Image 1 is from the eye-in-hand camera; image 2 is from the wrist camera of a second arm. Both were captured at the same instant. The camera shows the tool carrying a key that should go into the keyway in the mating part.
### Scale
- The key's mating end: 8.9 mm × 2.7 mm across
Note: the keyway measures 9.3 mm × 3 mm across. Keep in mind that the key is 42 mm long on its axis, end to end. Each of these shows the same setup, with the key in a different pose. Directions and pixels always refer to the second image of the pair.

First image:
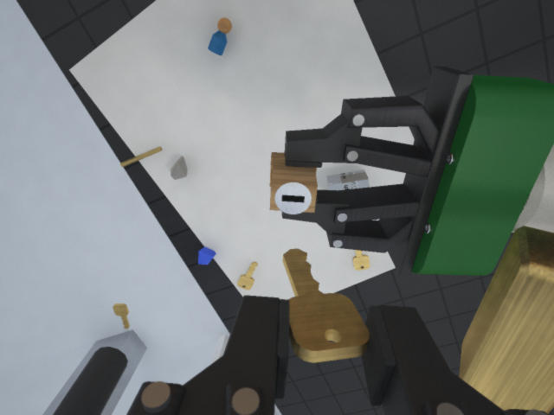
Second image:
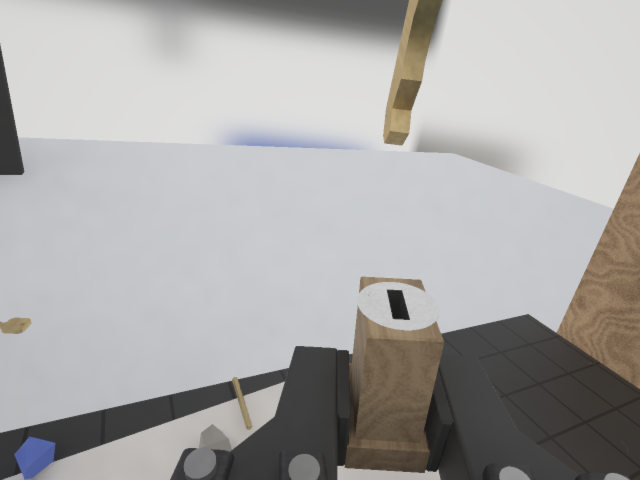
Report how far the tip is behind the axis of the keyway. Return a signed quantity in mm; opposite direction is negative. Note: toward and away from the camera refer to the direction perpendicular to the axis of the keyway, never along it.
-1.4
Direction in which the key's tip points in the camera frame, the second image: [-0.10, 0.77, 0.64]

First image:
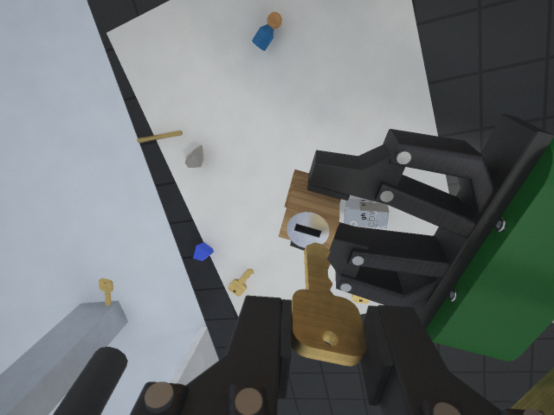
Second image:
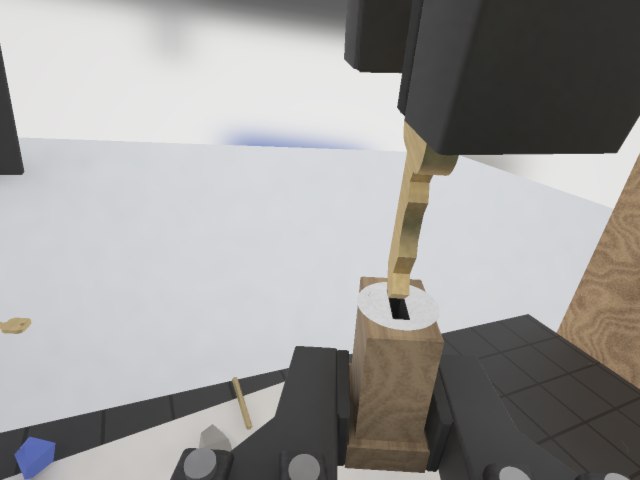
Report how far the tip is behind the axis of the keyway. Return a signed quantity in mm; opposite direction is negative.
-4.6
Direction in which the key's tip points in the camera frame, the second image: [-0.04, 0.83, 0.56]

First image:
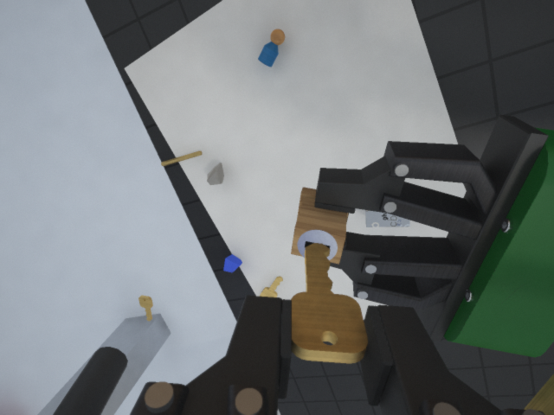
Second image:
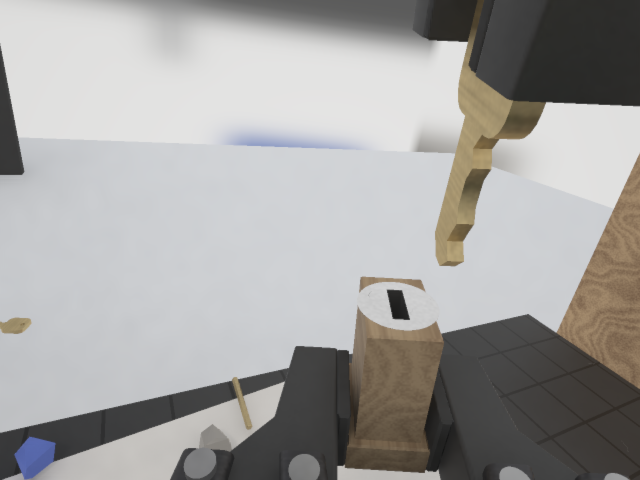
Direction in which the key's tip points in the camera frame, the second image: [-0.04, 0.81, 0.58]

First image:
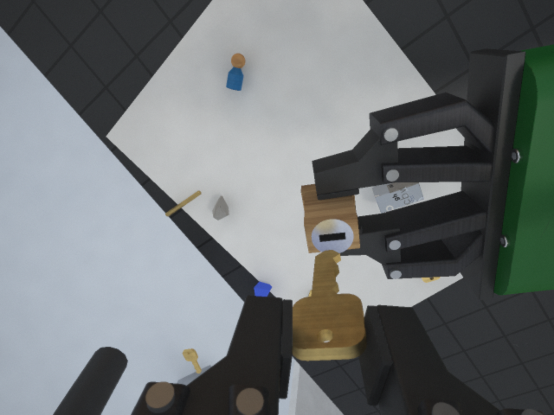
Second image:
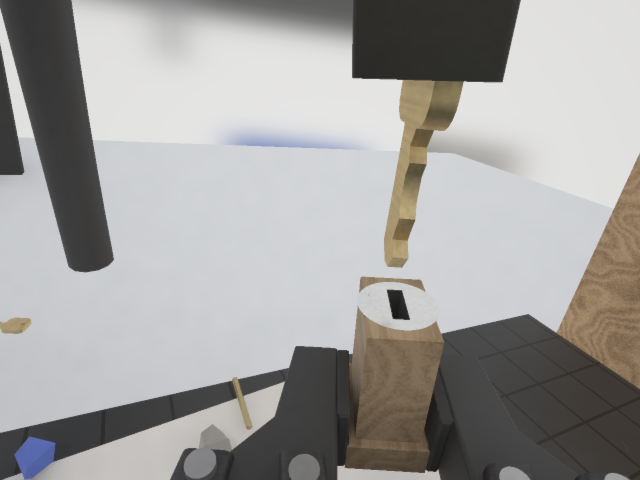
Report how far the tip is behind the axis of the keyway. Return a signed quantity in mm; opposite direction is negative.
+1.3
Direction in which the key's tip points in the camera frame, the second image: [-0.10, 0.91, 0.39]

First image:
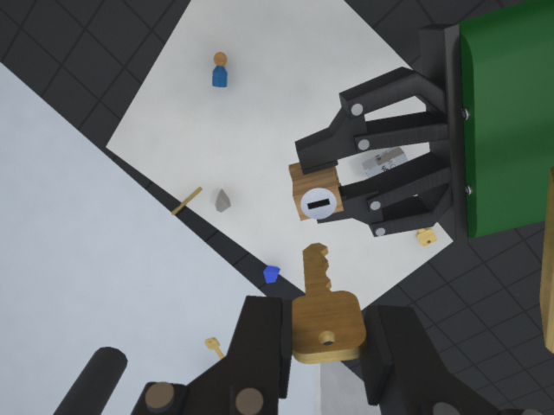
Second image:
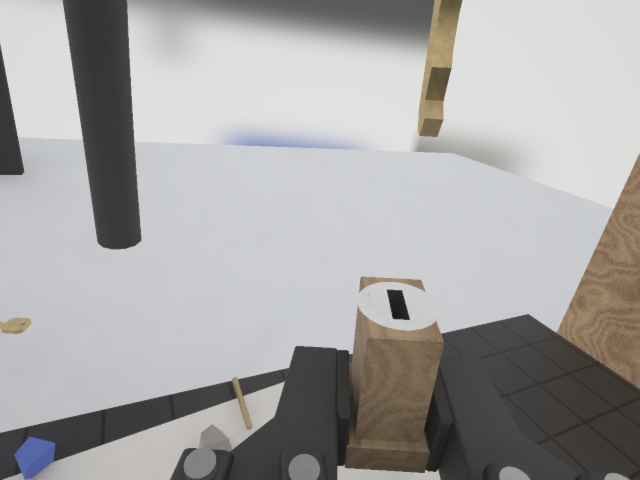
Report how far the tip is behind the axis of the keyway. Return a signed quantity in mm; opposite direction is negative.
+3.0
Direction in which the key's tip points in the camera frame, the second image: [-0.04, 0.89, 0.45]

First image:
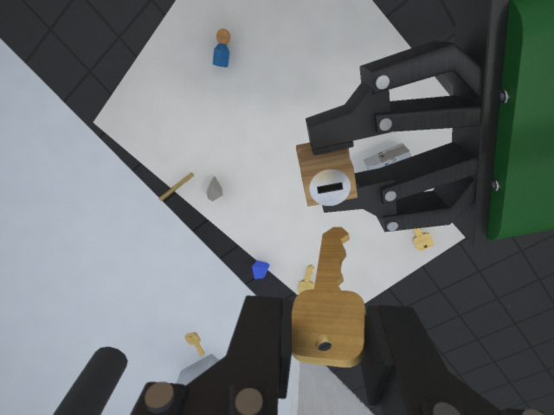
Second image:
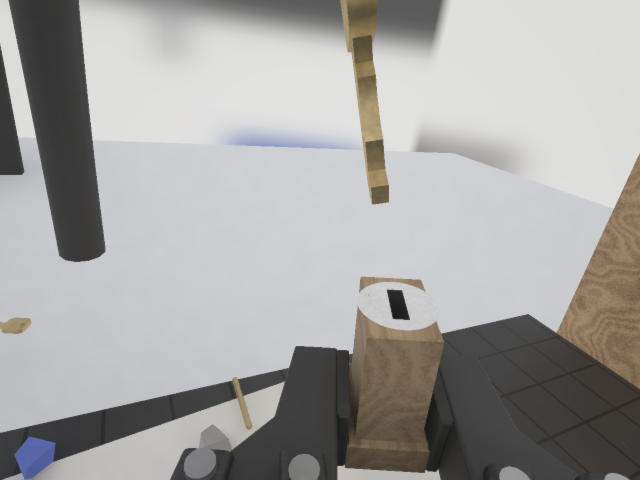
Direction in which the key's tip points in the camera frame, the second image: [0.15, 0.96, 0.22]
